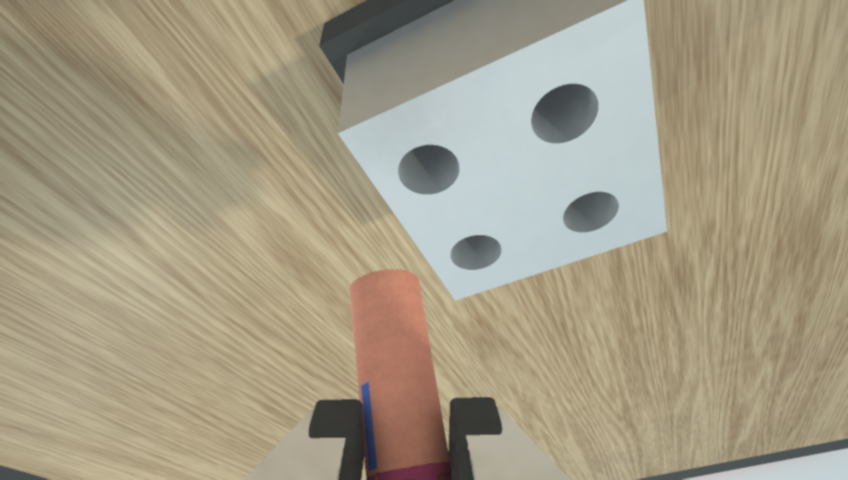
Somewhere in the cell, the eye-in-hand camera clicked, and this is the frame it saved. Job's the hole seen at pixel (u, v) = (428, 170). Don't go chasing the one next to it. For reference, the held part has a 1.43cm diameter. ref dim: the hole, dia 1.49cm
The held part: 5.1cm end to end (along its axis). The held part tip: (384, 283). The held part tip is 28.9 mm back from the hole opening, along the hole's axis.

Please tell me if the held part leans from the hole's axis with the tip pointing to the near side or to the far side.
Near side
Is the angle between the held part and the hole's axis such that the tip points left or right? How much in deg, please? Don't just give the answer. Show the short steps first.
Tip at (384, 283)
30 mm back along its center line: (404, 440)
If it were straight, that would be at (385, 430)
The difference has a component of 16.4 px right
At about 6.01 px/mm, that's 16.4 / 6.01 = 2.7 mm
Its rear end leans asin(2.7 / 30) = 5° that way, so its tip points left
Answer: 5° left
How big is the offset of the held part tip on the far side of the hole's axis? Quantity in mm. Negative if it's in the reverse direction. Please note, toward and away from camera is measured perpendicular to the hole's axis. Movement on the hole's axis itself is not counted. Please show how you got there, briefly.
Tip at (384, 283), hole at (428, 170)
Gap along the axis ≈ 28.9 mm
Pushed straight in, it lands at (383, 193)
Its miss has a component of 20.2 px to the far side
Scale that way ≈ 3.23 px/mm
Offset = 20.2 / 3.23 = 6.3 mm
Answer: 6.3
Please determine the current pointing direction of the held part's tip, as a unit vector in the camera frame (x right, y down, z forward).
[-0.16, -0.86, 0.49]
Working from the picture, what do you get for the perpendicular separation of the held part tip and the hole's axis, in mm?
12.9
